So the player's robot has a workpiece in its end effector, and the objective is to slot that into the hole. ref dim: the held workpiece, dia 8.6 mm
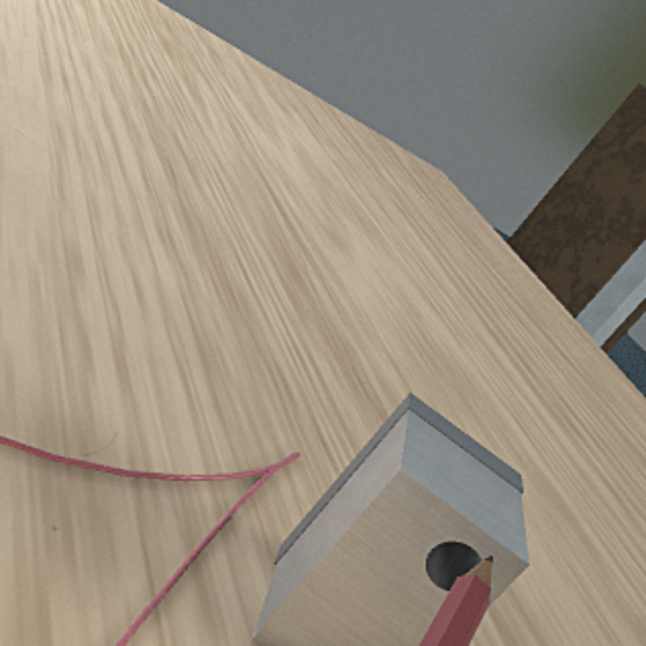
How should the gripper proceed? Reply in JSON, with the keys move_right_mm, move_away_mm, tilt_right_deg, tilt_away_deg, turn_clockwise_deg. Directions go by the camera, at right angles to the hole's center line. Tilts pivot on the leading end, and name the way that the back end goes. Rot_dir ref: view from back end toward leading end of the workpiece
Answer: {"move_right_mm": -8.8, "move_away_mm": 20.7, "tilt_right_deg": 17, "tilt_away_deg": -1, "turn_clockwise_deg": 0}
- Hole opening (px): (454,567)
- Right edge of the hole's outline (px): (483,568)
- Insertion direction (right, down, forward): [0.21, -0.24, 0.95]
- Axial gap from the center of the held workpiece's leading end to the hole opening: 28 mm
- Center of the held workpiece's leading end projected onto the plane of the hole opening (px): (488,496)
